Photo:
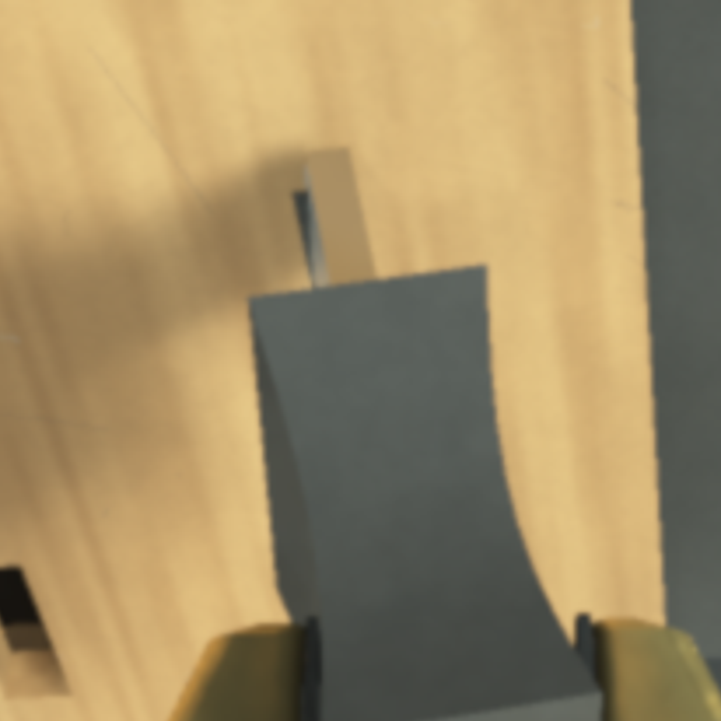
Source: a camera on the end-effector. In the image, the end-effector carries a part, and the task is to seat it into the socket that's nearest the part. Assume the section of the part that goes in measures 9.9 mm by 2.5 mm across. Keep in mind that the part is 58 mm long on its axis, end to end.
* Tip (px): [329, 209]
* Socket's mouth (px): [329, 247]
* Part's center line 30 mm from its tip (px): [417, 639]
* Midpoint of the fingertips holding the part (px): [449, 650]
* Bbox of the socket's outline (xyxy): [291, 188, 364, 304]
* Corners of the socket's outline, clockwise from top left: [291, 191], [343, 188], [364, 300], [315, 304]
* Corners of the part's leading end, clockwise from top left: [304, 152], [347, 146], [353, 264], [313, 270]
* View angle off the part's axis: 45°
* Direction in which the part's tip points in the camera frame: [-0.19, -0.65, 0.74]
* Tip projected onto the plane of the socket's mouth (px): [330, 187]
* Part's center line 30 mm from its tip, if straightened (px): [313, 678]

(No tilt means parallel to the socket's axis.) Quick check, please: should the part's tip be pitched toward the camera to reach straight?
Yes

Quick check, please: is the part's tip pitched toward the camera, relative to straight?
No

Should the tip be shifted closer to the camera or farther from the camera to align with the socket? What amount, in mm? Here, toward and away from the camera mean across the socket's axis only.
Farther, 5.4 mm

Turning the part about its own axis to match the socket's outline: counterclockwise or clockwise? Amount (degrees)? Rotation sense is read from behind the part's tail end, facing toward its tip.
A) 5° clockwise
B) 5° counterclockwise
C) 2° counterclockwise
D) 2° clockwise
B

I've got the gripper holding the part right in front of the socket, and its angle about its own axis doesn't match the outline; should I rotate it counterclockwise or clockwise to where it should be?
Rotate it 5° counterclockwise.

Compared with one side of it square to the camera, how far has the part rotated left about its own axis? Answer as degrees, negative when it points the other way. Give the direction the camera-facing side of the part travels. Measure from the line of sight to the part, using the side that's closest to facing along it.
-6

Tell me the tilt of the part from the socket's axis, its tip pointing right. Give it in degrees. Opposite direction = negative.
-9

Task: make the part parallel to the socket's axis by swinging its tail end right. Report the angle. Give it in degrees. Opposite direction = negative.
-9
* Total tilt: 11°
